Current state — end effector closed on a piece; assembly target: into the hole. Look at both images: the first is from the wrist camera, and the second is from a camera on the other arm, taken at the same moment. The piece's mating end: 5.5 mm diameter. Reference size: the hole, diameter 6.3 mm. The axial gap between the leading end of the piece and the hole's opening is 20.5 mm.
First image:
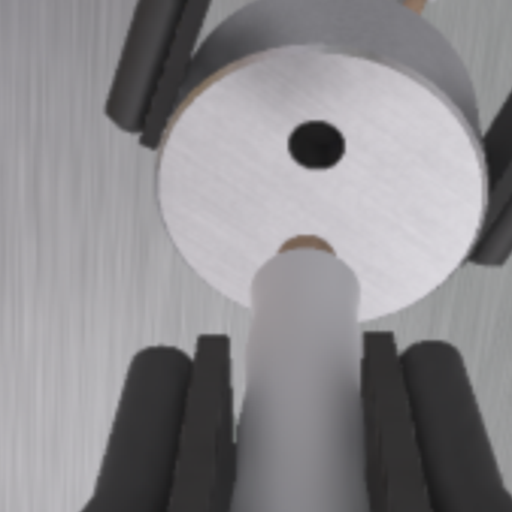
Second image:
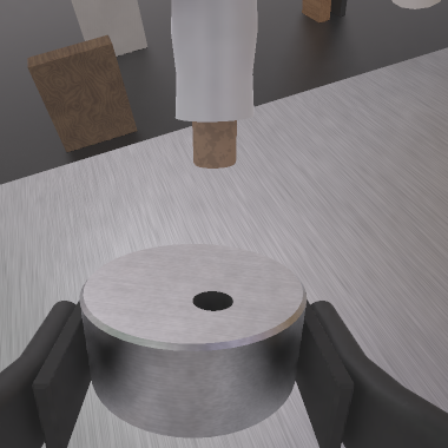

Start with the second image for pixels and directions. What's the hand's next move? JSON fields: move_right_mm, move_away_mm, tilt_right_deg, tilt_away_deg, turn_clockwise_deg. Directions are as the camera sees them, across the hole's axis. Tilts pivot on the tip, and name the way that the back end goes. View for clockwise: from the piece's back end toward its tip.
{"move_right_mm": 0.1, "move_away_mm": 0.2, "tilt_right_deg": 1, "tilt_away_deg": 4, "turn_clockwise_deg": 0}
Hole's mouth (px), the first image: (316, 145)
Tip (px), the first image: (306, 258)
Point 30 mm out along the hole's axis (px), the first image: (296, 326)
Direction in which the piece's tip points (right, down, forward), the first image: [0.01, -0.59, 0.80]
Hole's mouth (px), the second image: (212, 300)
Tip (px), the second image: (214, 163)
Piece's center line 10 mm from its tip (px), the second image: (214, 76)
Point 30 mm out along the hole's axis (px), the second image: (217, 81)
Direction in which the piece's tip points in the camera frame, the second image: [0.03, 0.86, 0.50]
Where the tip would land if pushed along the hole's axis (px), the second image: (211, 301)
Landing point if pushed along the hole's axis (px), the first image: (318, 144)

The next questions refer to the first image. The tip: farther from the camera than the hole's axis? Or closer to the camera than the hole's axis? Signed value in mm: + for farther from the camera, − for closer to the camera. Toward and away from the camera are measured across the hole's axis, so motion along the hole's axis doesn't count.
0
